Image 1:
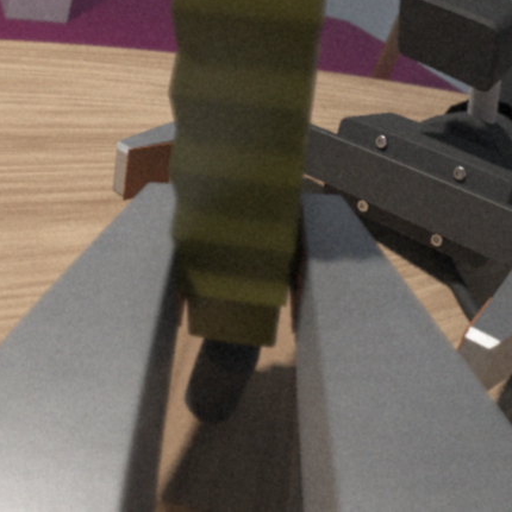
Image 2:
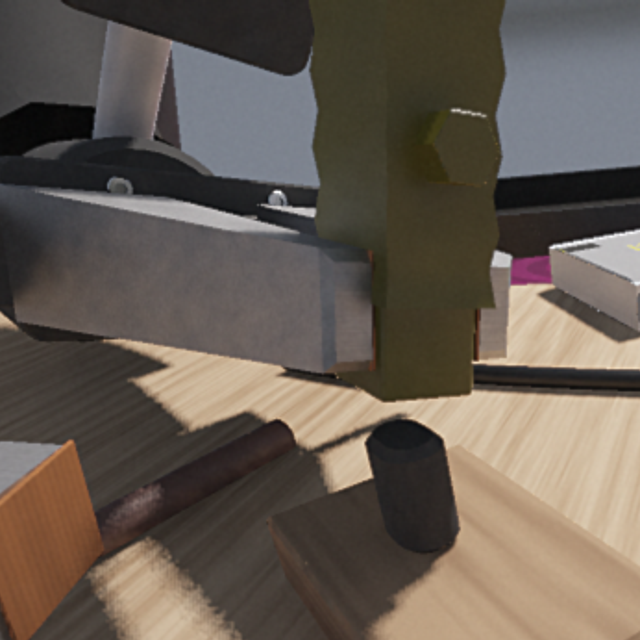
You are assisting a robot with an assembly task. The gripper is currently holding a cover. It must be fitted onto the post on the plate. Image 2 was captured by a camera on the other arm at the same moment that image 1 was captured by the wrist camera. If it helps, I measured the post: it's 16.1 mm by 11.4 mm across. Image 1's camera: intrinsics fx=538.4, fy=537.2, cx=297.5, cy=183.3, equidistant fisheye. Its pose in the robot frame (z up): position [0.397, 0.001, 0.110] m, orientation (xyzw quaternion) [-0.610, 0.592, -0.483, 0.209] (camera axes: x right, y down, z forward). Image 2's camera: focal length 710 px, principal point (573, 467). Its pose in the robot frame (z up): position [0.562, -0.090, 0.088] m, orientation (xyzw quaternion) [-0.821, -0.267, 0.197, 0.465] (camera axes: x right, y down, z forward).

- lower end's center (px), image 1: (239, 303)
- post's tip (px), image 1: (235, 336)
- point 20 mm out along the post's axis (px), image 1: (267, 260)
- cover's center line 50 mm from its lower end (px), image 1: (258, 36)
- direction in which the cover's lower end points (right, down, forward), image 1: [-0.11, 0.86, 0.51]
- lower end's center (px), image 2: (402, 385)
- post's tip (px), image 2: (402, 433)
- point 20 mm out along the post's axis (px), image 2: (377, 318)
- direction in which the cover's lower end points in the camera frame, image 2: [-0.08, 0.94, 0.32]
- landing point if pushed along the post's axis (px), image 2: (411, 430)
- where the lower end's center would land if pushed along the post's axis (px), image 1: (227, 333)
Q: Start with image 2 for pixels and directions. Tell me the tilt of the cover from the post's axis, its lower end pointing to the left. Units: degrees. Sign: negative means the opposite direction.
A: 12
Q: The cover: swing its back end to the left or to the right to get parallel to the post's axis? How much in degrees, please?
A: left, 12°
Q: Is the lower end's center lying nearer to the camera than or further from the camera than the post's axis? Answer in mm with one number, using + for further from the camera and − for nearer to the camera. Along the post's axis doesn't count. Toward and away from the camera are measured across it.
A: 0
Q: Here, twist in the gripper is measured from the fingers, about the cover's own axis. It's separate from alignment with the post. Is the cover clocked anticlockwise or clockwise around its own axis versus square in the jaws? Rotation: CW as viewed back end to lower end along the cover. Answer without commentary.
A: clockwise
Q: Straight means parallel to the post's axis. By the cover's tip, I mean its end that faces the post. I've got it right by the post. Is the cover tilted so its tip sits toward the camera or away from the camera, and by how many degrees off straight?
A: Tip toward the camera, 8°
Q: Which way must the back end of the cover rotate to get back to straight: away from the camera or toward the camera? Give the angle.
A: Toward the camera, 8°
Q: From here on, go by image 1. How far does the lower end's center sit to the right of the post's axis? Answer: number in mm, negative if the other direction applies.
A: -2
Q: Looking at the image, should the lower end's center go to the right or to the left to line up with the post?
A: right
